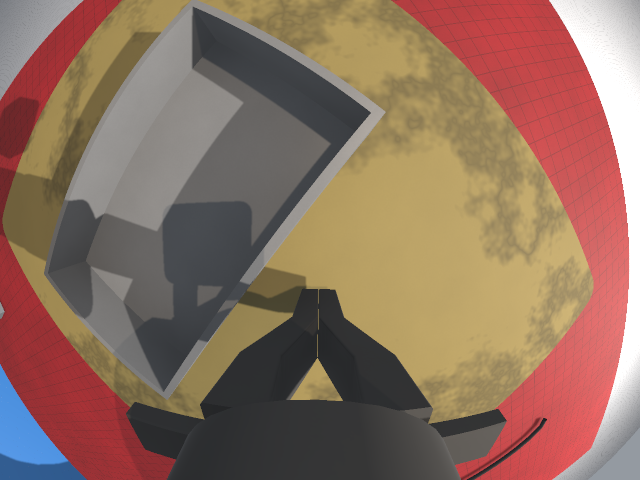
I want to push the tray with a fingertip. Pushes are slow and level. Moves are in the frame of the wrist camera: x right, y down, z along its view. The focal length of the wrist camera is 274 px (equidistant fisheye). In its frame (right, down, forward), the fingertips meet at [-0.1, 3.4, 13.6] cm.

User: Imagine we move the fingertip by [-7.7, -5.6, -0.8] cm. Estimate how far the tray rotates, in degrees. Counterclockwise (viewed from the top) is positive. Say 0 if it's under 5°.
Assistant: 0

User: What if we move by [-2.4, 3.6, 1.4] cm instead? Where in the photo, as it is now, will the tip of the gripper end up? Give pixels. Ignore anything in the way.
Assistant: [278, 360]

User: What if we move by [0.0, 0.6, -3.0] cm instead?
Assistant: [318, 340]
